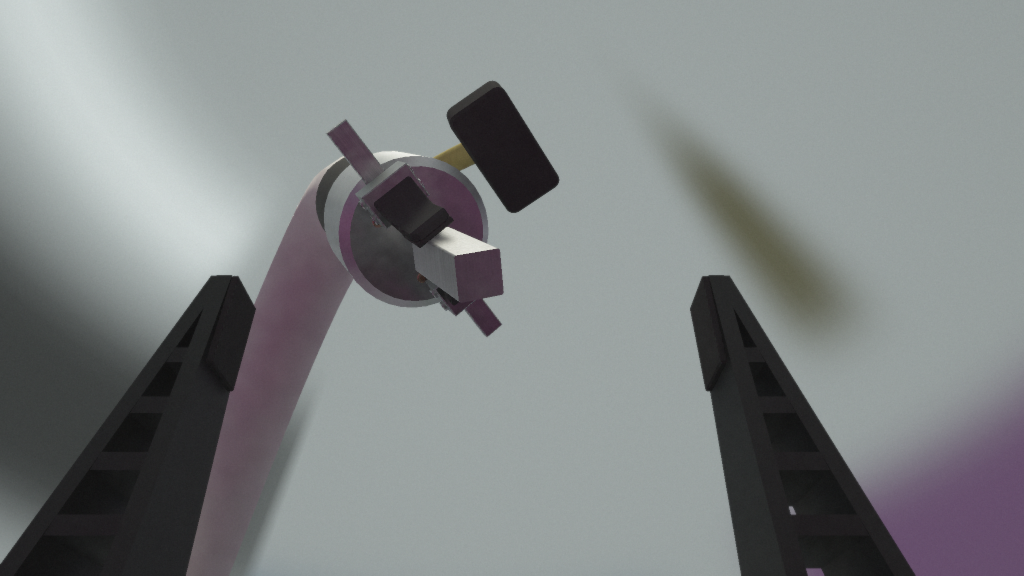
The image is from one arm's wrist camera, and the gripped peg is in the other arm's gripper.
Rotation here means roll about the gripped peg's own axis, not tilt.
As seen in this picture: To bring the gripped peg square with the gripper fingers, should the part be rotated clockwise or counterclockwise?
counterclockwise
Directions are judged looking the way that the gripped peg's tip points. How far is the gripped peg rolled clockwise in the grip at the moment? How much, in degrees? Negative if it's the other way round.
-31
